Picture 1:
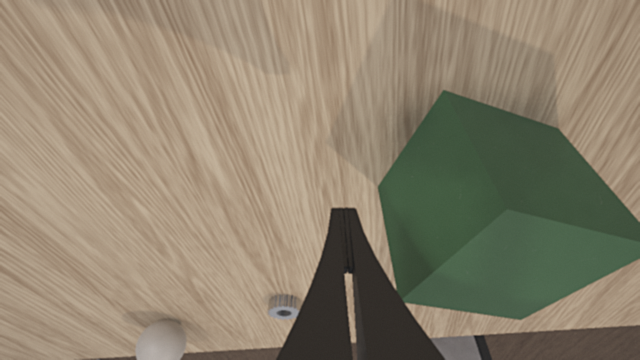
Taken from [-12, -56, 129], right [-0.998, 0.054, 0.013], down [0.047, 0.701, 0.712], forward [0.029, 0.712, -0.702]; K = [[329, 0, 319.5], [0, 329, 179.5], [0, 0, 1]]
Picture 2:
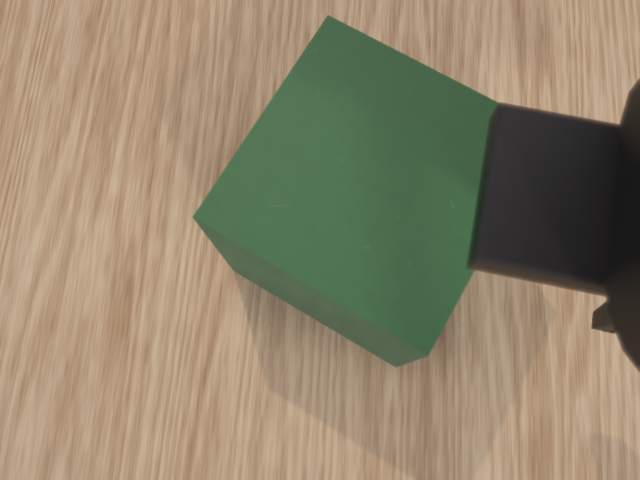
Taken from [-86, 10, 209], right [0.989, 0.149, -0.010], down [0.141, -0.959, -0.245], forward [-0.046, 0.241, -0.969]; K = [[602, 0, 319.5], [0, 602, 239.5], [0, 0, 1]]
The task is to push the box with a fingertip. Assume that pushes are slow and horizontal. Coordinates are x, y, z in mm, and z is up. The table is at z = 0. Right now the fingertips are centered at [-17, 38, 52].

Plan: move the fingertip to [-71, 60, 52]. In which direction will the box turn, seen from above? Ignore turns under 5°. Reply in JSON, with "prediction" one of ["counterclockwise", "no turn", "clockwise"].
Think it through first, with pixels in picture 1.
The push goes from [343, 210] to [477, 238].
In picture 1, it goes mostly right.
The center of mass is at [483, 209]. Projected to the push's height, it's at [499, 244].
The push's line passes through the center of mass.
Pushing right, through the center of mass, slides it with almost no turn.
Answer: {"prediction": "no turn"}

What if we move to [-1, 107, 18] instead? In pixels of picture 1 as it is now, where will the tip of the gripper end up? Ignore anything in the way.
[312, 240]
